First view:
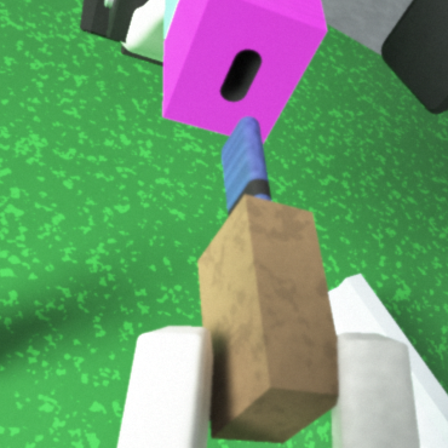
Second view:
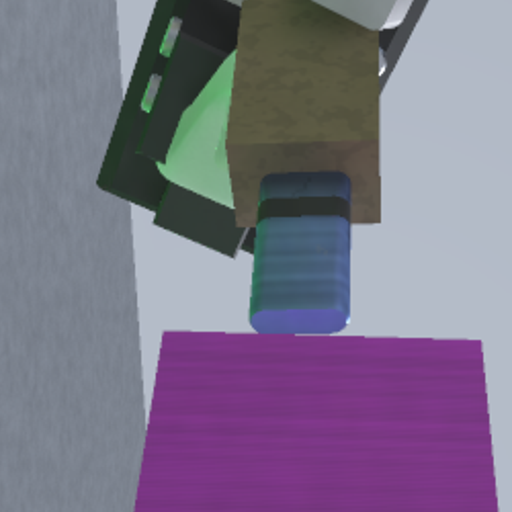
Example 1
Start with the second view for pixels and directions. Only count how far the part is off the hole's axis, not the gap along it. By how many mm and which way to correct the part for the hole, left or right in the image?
2 mm right
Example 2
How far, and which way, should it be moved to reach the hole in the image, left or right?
2 mm right
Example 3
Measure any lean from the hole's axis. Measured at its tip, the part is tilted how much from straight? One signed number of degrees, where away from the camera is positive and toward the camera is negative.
+2°
